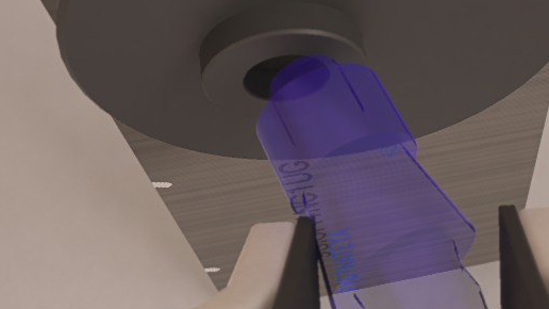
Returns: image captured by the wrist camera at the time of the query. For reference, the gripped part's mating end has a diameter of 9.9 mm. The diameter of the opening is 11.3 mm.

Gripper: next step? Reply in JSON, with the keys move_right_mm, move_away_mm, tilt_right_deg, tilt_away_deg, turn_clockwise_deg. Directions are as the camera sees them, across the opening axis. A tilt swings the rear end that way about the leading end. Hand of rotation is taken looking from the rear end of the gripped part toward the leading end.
{"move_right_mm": -2.1, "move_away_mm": 3.8, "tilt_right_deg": -16, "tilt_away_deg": 4, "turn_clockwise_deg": 0}
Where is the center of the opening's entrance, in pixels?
(286, 79)
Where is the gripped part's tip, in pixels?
(302, 77)
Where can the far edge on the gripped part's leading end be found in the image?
(305, 96)
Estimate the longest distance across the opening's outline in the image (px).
85 px
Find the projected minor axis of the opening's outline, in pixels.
44 px
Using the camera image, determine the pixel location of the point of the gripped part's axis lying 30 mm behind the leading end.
(404, 267)
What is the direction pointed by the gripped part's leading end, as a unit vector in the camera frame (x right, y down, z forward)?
[-0.49, -0.72, 0.49]
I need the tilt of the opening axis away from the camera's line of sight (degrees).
58°
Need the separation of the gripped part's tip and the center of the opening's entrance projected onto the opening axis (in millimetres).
2.5 mm
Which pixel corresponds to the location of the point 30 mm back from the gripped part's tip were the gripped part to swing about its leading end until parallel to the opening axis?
(334, 297)
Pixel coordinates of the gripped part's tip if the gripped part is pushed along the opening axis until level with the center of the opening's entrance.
(300, 62)
